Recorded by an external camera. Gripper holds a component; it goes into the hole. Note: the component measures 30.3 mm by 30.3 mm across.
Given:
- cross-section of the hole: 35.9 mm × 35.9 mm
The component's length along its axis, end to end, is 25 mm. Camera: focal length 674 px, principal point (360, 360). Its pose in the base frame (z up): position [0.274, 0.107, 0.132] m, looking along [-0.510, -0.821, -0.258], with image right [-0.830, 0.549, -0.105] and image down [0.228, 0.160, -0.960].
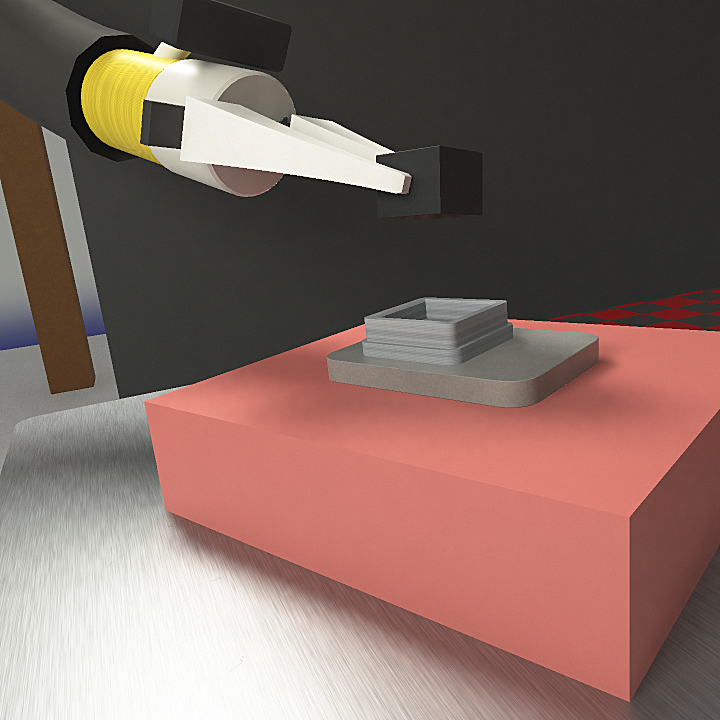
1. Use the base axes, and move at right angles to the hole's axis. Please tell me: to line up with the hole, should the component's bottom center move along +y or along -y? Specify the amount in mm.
-y, 1 mm
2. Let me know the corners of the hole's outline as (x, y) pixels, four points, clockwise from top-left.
(375, 316), (425, 299), (495, 302), (448, 321)
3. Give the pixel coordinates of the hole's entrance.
(435, 309)
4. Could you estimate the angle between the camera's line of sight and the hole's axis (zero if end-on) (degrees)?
79°
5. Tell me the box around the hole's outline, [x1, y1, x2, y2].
[375, 299, 495, 321]
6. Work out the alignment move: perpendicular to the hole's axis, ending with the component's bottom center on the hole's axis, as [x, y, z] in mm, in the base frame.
[0.3, -0.8, 0.0]
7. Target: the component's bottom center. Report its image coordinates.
(430, 217)
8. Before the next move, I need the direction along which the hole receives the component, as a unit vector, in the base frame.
[0.00, 0.00, -1.00]
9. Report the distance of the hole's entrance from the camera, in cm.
28.5 cm
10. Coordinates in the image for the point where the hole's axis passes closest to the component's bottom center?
(428, 217)
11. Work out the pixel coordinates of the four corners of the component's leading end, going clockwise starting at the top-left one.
(377, 218), (440, 213), (482, 215), (421, 219)
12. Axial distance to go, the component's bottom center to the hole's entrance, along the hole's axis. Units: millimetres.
38 mm
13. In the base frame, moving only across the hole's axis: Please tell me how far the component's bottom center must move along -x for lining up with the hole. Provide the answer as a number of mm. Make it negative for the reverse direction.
0
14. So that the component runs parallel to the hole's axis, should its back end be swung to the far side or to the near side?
Near side
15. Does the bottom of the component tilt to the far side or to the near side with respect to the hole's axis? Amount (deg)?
Near side, 6°
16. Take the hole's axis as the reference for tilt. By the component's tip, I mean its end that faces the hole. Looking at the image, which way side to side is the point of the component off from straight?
Left
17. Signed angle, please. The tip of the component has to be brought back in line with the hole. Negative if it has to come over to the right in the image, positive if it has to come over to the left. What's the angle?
-3°
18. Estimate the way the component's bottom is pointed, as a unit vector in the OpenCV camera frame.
[0.03, 0.99, 0.16]
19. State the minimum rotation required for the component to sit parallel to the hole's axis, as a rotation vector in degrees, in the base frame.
[-3, 7, 0]
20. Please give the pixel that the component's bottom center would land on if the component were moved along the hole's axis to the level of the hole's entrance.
(437, 309)
